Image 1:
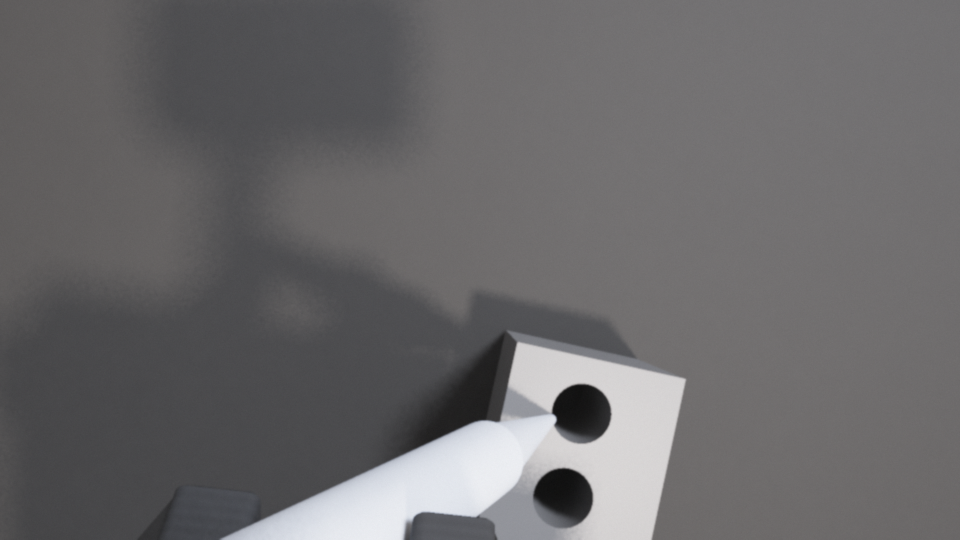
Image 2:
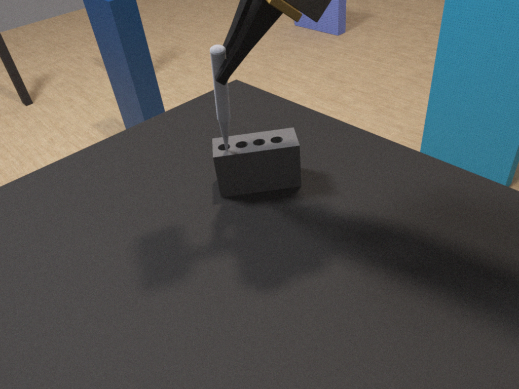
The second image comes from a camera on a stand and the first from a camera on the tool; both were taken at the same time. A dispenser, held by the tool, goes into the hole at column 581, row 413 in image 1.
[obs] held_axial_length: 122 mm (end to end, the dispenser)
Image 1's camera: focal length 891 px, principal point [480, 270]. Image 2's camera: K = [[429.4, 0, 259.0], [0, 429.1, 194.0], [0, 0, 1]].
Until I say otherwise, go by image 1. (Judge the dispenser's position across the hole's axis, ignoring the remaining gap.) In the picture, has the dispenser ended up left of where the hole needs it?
Yes
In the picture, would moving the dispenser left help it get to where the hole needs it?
No
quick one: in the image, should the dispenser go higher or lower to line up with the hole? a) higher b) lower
a
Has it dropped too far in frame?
Yes
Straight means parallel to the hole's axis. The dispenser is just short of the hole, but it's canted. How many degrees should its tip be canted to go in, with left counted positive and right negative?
+19°
